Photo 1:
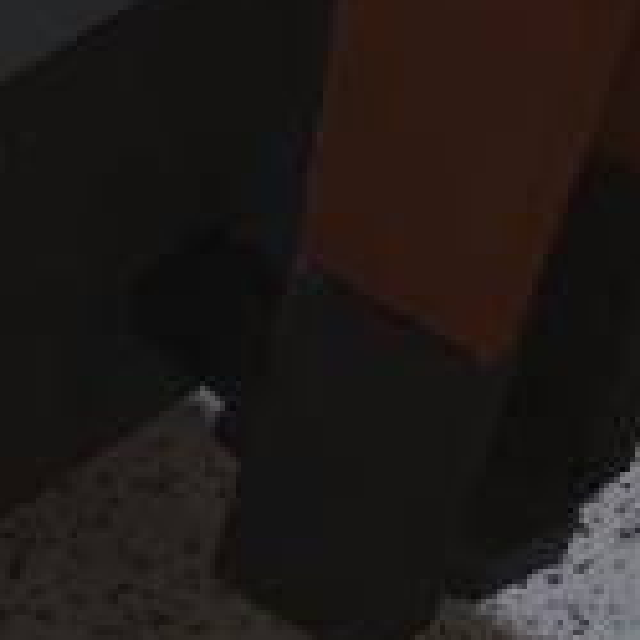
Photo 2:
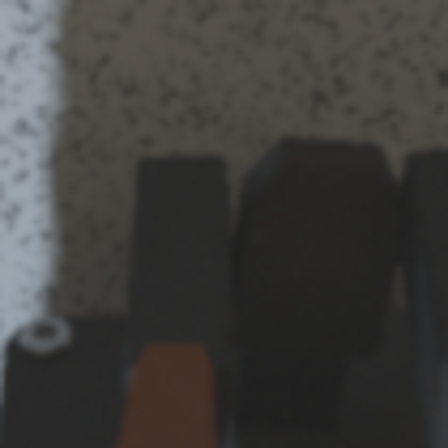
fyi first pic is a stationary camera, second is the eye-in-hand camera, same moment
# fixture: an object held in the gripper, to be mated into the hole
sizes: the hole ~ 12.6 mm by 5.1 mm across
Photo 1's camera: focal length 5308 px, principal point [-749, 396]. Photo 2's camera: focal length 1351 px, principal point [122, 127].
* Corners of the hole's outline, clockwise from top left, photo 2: [231, 399], [335, 398], [340, 430], [233, 431]
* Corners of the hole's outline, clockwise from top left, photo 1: [136, 276], [233, 214], [220, 261], [124, 324]
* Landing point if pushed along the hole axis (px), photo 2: [284, 410]
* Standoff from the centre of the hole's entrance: 0.8 mm
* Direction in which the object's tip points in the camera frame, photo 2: [-0.07, 0.84, 0.54]
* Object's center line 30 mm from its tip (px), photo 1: [460, 504]
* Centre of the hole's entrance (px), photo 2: [285, 415]
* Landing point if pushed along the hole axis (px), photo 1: [177, 275]
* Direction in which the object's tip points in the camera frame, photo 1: [-0.62, -0.59, 0.52]
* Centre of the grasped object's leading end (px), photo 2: [284, 406]
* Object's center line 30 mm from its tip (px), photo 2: [322, 206]

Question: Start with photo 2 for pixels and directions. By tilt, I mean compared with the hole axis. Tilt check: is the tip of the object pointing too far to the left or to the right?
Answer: left

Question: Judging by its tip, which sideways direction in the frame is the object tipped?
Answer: Left
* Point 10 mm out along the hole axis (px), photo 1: [277, 332]
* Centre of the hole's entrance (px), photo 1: [179, 268]

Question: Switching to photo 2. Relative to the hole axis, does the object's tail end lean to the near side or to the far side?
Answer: Far side

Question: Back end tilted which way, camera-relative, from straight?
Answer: Away from the camera.
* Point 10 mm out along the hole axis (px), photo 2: [289, 356]
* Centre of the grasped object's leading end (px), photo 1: [184, 280]
